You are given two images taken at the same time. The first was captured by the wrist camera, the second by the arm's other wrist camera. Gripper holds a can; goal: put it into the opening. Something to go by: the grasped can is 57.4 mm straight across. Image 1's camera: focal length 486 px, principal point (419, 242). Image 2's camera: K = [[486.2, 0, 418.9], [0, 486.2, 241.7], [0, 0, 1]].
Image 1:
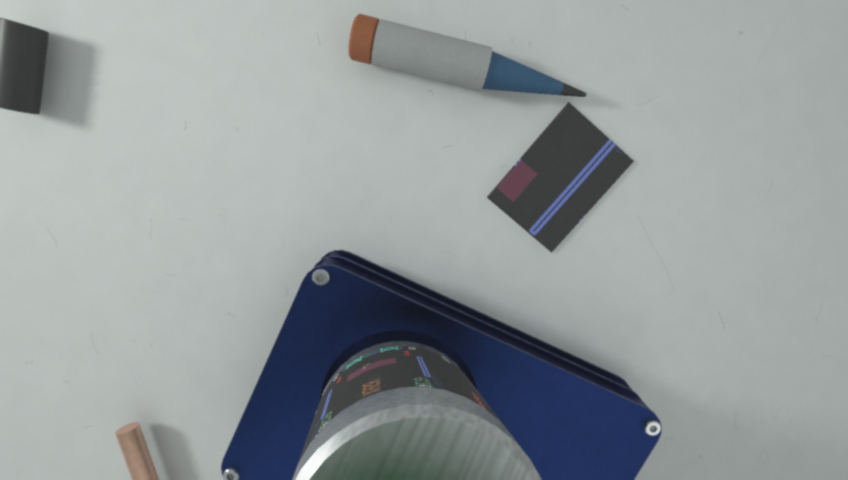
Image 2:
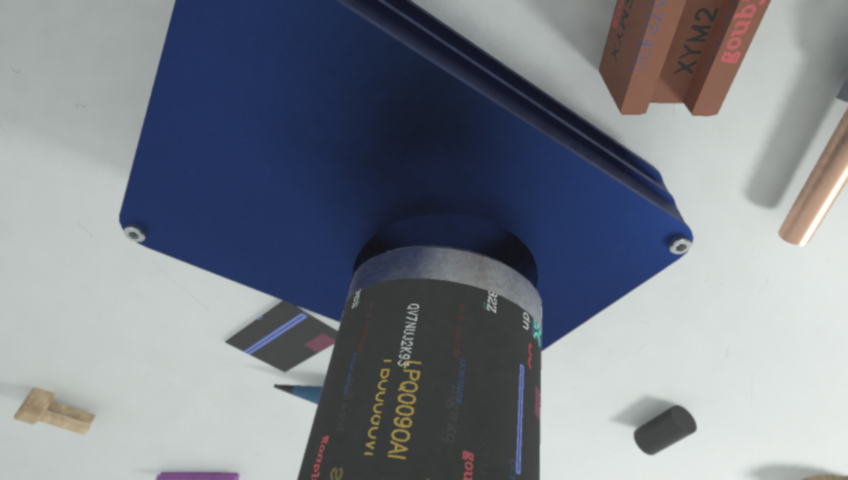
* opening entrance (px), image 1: (399, 405)
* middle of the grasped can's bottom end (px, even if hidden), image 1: (398, 421)
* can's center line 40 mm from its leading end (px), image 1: (406, 471)
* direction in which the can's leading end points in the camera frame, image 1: [-0.10, 0.02, 1.00]
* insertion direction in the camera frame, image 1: [0.00, -0.18, 0.98]
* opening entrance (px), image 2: (444, 283)
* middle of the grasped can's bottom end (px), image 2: (445, 296)
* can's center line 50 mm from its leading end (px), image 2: (420, 472)
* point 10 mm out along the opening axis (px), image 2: (444, 308)
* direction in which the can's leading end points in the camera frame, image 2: [0.16, -0.81, 0.57]
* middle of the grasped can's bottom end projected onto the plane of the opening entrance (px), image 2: (445, 279)
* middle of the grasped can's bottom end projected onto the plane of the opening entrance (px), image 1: (399, 410)

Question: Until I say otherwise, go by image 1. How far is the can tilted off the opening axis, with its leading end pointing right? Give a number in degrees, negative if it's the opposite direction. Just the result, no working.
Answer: -4.6

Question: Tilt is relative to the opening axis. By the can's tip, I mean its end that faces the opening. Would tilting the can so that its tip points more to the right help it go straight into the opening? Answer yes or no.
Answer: yes

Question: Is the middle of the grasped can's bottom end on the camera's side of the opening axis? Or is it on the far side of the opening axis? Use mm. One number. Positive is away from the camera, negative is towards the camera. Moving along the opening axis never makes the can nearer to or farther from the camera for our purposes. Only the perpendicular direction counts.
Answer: 2

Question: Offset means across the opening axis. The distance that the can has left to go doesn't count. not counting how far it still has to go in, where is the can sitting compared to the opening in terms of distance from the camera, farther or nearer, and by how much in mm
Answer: farther, 2 mm

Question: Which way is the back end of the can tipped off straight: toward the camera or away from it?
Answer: The back end is tipped toward the camera.

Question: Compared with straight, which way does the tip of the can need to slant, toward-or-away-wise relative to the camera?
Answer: Toward the camera

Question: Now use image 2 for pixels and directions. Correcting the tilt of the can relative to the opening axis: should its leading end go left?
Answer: yes
